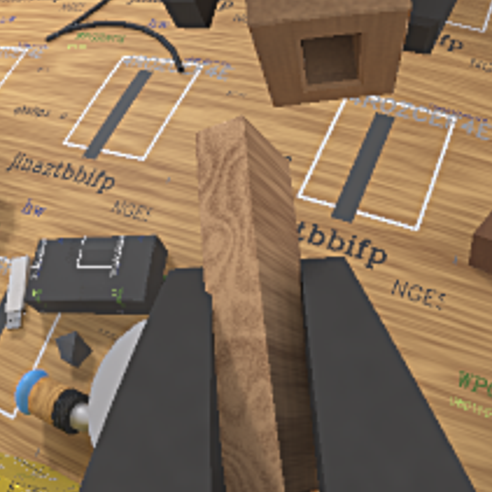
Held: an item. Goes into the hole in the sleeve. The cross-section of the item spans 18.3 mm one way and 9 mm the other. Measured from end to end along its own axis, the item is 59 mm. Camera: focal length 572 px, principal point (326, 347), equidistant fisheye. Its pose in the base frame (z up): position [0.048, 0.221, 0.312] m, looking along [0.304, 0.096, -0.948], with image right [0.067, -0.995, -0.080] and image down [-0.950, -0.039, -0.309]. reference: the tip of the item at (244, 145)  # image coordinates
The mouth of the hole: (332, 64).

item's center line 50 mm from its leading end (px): (275, 436)
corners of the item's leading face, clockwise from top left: (195, 131), (243, 113), (288, 159), (245, 172)
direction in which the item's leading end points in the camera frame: [-0.13, -0.98, 0.17]
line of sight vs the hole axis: 64°
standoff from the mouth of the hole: 11.4 mm
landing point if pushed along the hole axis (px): (239, 87)
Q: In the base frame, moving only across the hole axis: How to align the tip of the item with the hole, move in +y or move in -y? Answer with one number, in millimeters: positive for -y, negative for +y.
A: 17.0
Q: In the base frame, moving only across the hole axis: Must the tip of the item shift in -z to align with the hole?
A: no
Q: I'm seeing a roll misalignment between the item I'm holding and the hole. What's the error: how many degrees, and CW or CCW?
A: 17° CCW
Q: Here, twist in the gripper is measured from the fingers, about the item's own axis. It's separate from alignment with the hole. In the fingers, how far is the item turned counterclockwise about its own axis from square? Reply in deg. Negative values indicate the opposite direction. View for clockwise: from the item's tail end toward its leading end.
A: 23
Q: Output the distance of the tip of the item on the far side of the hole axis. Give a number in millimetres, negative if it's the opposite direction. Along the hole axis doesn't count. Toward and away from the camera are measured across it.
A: 5.1
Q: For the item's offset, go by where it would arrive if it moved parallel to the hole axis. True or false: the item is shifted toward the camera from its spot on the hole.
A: False
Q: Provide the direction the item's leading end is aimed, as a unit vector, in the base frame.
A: [0.97, 0.19, 0.15]
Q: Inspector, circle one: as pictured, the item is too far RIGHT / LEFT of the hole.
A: Left
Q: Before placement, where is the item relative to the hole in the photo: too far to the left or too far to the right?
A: It's too far to the left.
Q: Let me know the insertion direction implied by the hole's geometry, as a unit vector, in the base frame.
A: [0.93, 0.16, 0.34]
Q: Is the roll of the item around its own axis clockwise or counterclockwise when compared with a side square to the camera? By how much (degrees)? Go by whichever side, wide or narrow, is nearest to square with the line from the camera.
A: counterclockwise, 25°
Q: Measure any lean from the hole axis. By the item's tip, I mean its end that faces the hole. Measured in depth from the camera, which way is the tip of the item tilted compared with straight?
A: Away from the camera
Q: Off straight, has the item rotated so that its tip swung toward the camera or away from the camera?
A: Away from the camera
